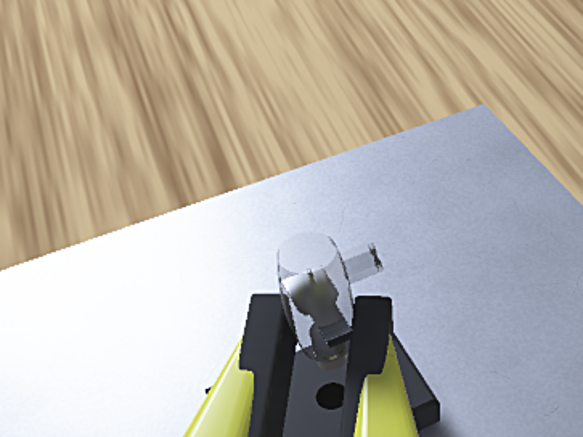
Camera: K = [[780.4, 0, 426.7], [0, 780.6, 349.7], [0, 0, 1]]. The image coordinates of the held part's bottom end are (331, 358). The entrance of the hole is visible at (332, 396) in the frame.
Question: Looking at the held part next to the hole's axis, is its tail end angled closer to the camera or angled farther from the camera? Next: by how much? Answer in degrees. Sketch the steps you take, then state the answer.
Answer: If it were straight, the held part would be seen about 37° from end-on
It's seen about 40° from end-on
Its tail end leans 40 - 37 = 3° farther from the camera, so its tip points closer to the camera
=> 3° farther
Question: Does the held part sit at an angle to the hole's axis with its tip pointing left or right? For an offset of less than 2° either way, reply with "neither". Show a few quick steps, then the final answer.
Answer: Tip at (331, 358)
20 mm back along its center line: (313, 281)
If it were straight, that would be at (316, 284)
The difference has a component of 2.7 px left
At about 6.31 px/mm, that's 2.7 / 6.31 = 0.4 mm
Its tail end leans asin(0.4 / 20) = 1° that way, so its tip points right
=> neither
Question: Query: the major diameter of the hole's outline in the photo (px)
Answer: 33
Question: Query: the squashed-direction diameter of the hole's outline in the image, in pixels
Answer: 27
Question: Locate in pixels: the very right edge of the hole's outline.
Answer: (348, 392)
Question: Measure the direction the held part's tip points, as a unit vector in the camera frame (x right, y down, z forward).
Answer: [0.05, 0.63, 0.77]
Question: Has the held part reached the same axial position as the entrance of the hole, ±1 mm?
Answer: no
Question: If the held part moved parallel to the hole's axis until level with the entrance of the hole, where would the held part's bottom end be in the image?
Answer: (338, 394)
